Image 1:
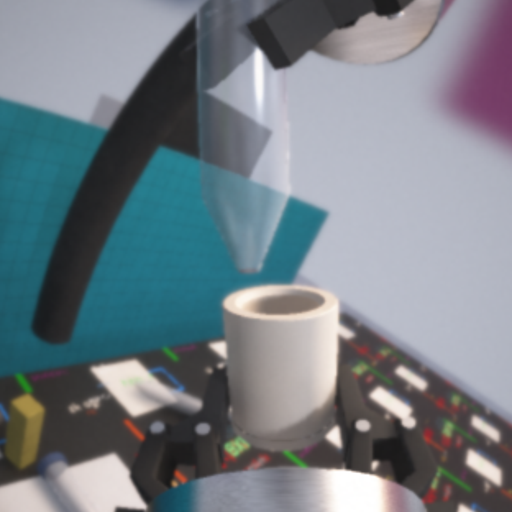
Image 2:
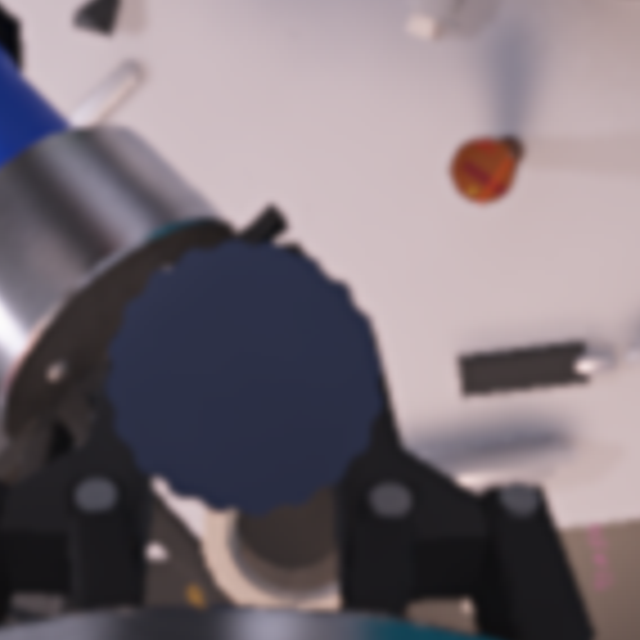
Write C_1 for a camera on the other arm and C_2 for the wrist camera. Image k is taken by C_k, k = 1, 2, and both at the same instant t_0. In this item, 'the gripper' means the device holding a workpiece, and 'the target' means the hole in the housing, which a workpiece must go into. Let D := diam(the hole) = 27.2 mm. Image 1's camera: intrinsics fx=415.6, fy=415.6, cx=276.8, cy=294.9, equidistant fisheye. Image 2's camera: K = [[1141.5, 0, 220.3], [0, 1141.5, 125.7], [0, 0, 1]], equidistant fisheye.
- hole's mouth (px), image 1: (280, 300)
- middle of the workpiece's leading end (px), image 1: (248, 270)
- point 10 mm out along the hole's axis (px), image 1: (279, 272)
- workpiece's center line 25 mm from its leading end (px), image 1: (245, 179)
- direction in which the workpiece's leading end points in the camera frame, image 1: [0.03, 0.96, 0.29]
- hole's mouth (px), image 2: (301, 528)
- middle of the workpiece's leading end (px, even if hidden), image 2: (245, 407)
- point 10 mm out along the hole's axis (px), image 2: (304, 532)
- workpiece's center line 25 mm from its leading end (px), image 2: (245, 402)
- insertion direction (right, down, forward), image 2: [0.02, 0.27, 0.96]
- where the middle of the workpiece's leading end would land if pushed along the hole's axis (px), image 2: (245, 409)
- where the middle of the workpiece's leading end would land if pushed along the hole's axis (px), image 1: (251, 327)

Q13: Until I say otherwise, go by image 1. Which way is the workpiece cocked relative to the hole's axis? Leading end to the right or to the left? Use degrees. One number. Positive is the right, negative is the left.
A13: 0.3

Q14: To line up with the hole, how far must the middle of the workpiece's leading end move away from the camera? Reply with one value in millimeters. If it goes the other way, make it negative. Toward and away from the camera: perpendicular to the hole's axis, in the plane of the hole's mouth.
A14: 25.3

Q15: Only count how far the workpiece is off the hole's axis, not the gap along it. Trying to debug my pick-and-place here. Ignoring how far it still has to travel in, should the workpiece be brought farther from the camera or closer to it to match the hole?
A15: Farther
